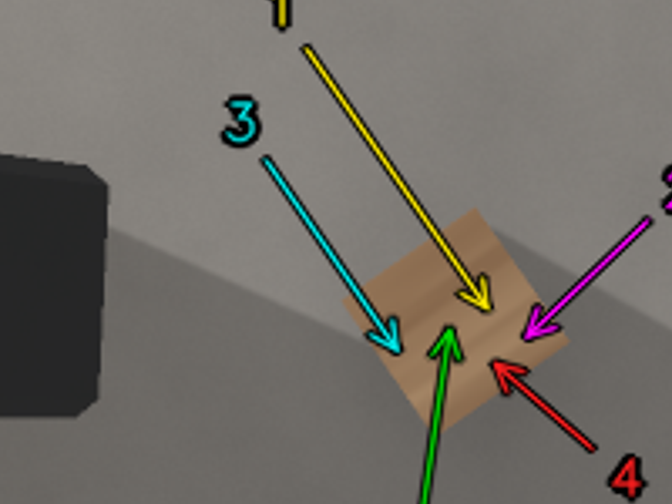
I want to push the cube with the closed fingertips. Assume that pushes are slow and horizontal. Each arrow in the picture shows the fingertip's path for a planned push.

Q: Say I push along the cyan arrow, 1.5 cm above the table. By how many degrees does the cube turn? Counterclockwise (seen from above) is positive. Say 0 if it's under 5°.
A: 36

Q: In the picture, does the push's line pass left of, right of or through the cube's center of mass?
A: Left of it

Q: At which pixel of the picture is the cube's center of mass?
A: (454, 322)

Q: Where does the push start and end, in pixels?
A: From (266, 160) to (396, 349)
